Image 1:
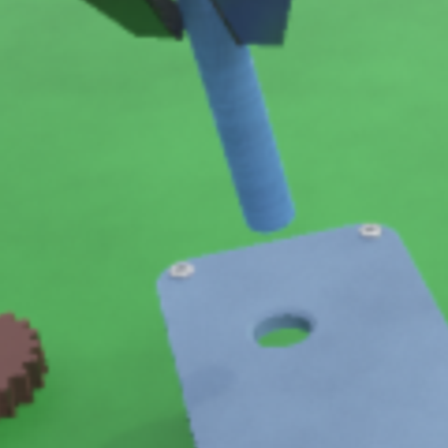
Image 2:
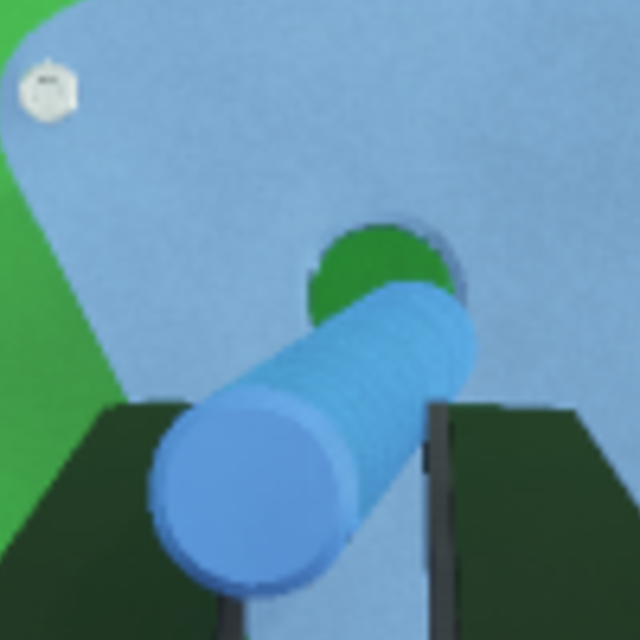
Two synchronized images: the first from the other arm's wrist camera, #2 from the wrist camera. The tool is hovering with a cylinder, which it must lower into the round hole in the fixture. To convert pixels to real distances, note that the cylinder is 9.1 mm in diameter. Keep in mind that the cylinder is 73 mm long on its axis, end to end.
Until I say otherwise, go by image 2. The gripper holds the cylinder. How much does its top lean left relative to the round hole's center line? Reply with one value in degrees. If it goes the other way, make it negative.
4

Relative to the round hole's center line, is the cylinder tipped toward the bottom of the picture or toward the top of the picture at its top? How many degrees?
7° down

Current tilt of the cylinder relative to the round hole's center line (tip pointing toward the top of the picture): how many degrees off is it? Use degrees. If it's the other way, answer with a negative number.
7

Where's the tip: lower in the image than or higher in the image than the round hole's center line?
lower

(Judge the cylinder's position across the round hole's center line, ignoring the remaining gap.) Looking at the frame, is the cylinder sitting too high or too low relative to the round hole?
Too low
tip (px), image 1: [271, 220]
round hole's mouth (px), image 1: [281, 327]
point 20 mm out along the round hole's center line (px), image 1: [268, 240]
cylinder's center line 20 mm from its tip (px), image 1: [244, 129]
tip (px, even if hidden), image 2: [410, 346]
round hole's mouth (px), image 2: [379, 296]
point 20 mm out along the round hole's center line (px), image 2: [370, 281]
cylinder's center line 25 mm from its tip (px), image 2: [371, 383]
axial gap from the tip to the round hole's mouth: 28 mm
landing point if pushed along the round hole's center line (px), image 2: [418, 359]
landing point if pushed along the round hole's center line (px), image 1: [289, 342]

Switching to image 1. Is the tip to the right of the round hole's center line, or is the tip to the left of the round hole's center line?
right

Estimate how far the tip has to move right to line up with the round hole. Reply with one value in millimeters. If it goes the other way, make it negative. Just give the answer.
-1
